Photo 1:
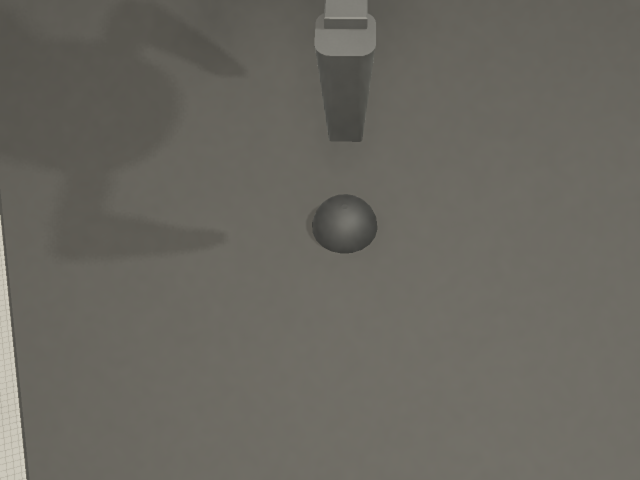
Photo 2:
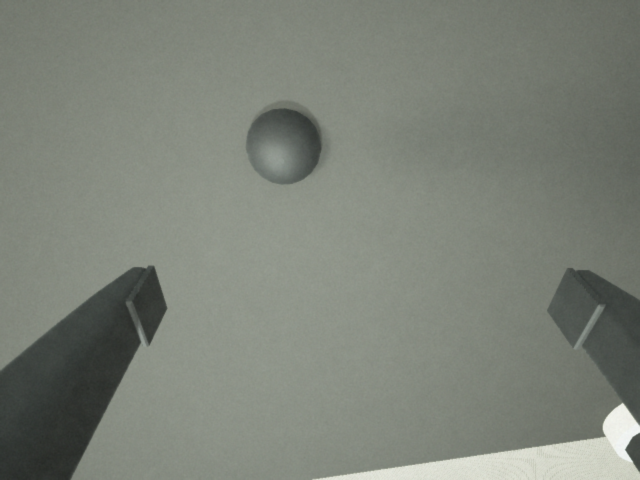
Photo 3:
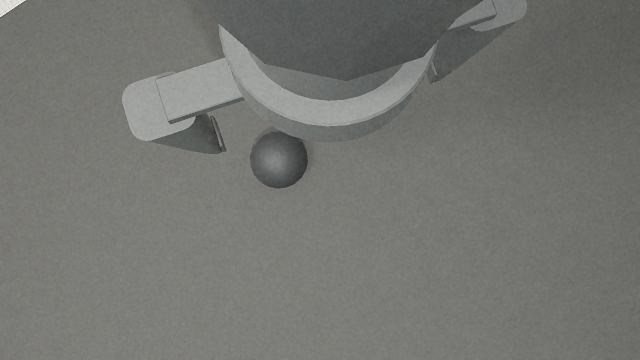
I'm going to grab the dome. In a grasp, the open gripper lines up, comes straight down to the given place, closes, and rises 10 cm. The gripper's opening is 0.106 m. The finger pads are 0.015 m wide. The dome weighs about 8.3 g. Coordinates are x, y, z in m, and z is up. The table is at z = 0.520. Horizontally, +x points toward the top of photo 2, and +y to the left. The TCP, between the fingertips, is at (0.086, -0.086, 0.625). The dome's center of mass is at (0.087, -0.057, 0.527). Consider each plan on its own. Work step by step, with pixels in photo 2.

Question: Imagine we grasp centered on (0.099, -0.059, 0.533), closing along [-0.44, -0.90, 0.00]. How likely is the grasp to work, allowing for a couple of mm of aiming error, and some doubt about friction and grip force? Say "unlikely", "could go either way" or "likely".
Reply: Open fingertips: (169, 75) and (384, 178)
Their height above the table: 0.013 m
Way in: clear.
The fingers overlap it by 0.006 m from their tips.
They meet a corner or a slope.
That's too steep for friction to hold.
Answer: unlikely

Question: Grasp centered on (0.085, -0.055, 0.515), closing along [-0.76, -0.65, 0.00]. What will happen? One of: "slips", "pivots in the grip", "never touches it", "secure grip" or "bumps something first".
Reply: Open fingertips: (200, 61) and (345, 215)
Their height above the table: -0.005 m
Way in: a finger hits the table at (336, 226).
Answer: bumps something first
